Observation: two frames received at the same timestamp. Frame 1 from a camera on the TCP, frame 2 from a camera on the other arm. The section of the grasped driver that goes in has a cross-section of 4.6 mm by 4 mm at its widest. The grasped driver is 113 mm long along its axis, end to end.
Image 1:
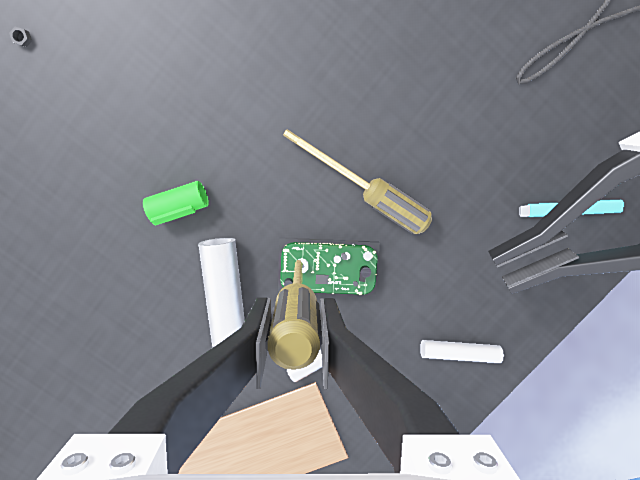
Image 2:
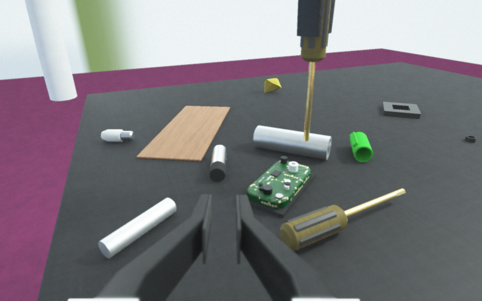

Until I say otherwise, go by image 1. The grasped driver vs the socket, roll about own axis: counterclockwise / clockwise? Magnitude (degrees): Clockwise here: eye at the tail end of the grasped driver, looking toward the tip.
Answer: Unclear from this view: probably between 15° clockwise and 20° counterclockwise. A closer look or another angle would help.

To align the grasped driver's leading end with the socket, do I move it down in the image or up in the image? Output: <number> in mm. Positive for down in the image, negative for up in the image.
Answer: 9

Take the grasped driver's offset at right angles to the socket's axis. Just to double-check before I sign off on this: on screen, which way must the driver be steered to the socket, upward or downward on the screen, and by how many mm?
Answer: Downward, 9 mm
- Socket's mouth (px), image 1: [301, 267]
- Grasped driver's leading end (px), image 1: [298, 262]
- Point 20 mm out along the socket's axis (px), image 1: [301, 275]
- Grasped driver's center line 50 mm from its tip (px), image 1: [297, 289]
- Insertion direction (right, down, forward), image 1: [-0.03, -0.20, 0.98]
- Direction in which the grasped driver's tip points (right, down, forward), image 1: [-0.03, -0.20, 0.98]
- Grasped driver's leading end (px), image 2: [306, 140]
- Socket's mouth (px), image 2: [293, 163]
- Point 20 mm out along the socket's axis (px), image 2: [294, 142]
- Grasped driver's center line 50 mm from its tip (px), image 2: [310, 80]
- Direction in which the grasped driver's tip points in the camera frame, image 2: [0.02, 0.90, 0.43]
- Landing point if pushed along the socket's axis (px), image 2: [304, 165]
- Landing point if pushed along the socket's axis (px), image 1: [299, 253]

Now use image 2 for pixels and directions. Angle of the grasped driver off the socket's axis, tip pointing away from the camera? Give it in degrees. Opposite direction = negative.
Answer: 0
